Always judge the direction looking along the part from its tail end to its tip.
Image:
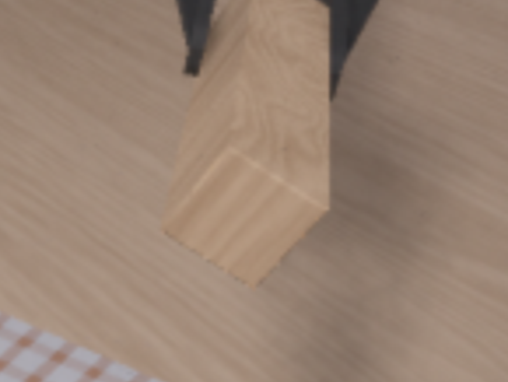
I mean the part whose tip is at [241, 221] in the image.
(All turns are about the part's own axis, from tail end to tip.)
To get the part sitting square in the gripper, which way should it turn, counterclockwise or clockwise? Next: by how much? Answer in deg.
23° clockwise
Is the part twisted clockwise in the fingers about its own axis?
no
